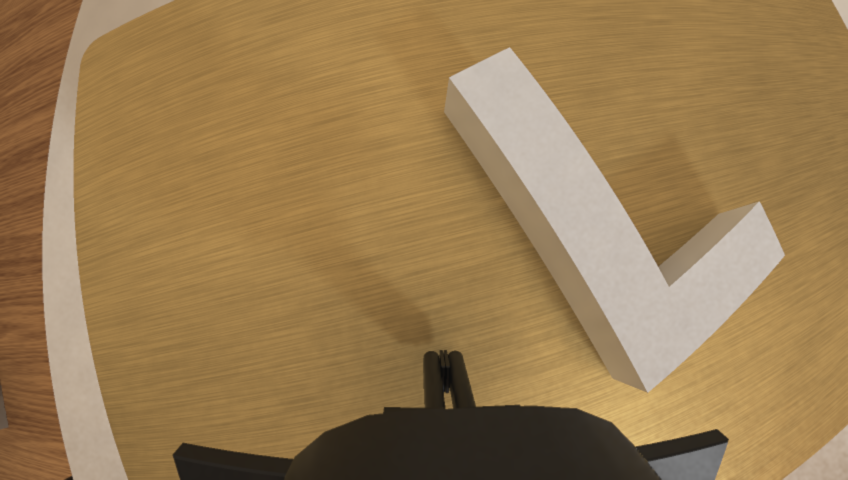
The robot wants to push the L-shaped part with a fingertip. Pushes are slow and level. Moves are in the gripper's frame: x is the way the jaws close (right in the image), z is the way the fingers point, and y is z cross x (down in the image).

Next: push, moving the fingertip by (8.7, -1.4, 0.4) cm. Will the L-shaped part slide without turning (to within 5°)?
No
